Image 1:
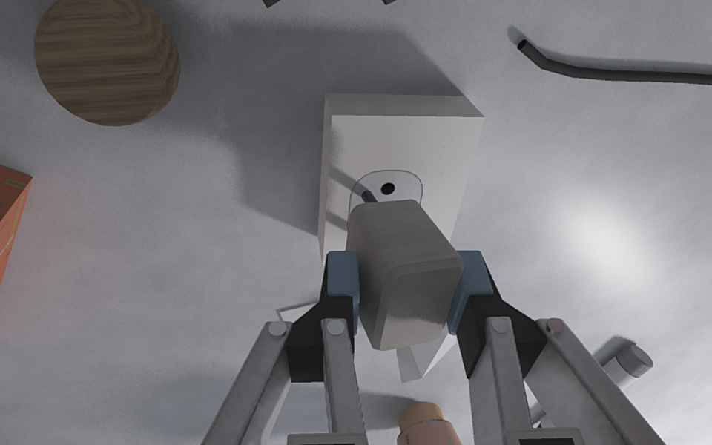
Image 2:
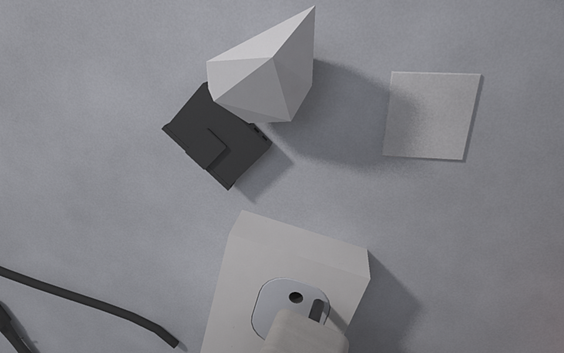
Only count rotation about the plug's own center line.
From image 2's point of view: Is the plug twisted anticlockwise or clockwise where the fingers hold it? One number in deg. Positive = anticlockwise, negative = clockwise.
-5.0
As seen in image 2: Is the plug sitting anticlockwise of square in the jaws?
no
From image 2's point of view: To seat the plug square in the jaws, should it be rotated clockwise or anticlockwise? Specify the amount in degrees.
5.0° anticlockwise
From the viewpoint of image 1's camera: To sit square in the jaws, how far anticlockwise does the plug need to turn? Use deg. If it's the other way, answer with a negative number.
5.0
